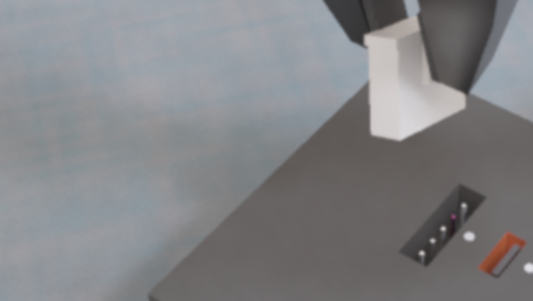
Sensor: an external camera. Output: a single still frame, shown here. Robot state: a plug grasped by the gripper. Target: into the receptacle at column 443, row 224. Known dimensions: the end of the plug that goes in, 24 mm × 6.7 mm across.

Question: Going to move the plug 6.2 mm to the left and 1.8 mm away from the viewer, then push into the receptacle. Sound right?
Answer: Not yet. That move goes the wrong way. Tilt the plug's tail end 4.3 degrees to the right and 26.0 degrees toward the viewer, pivoting on its bottom. Shift the plug 6.2 mm to the right and 1.8 mm away from the viewer. Then push it straight in.
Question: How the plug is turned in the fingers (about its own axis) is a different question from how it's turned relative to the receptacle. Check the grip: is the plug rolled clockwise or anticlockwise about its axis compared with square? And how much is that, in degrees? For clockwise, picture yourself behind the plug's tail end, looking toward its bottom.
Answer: Clockwise, 3.0 degrees
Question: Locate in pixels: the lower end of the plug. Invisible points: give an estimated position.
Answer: (419, 121)
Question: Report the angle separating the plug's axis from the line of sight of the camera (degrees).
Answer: 72.1 degrees
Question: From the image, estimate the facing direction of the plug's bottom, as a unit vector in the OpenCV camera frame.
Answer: [0.05, 0.98, 0.20]
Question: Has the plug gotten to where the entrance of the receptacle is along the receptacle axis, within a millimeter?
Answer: No
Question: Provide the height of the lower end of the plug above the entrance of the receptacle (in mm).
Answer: 31.5 mm
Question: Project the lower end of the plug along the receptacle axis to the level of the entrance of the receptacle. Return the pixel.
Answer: (414, 228)
